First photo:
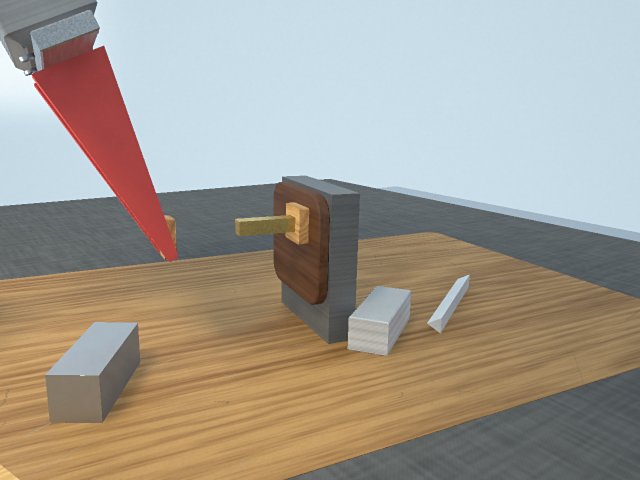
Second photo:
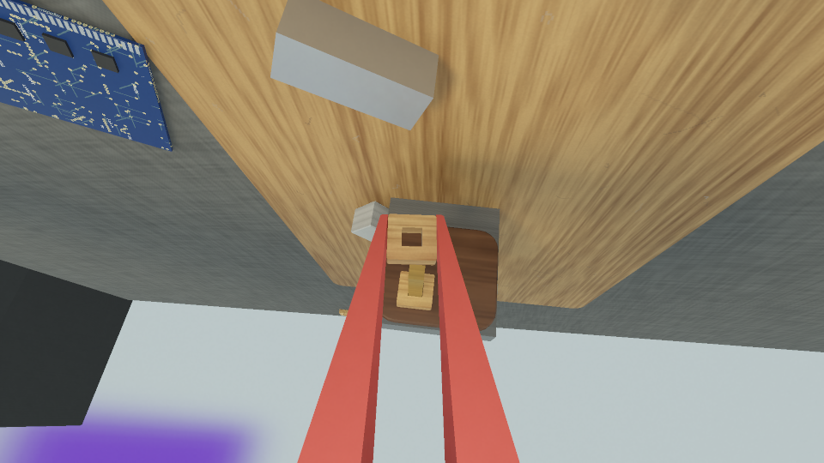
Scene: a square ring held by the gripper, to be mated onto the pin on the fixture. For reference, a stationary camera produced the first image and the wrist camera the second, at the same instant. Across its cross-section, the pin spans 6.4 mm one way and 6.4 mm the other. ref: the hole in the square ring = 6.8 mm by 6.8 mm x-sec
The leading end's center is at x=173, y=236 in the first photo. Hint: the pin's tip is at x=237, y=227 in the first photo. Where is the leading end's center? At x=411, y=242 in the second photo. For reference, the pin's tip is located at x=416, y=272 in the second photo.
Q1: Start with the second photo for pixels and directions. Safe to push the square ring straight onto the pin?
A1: No. Tilt the square ring's rear end 2.8 degrees left, pivoting on its leading end. Turn it 6.0 degrees clockwise, as seen from its rear end. Shift the square ring 2 mm right and 1 mm toward the camera. Then slide it straight on.
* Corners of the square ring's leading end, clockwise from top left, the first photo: x=169, y=215, x=175, y=218, x=177, y=259, x=171, y=253
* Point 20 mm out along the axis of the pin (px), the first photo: x=191, y=231
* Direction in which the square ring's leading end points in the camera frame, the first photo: [0.93, -0.07, 0.36]
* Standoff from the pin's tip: 28 mm
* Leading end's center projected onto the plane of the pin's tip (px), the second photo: x=411, y=268
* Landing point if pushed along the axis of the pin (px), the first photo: x=239, y=231
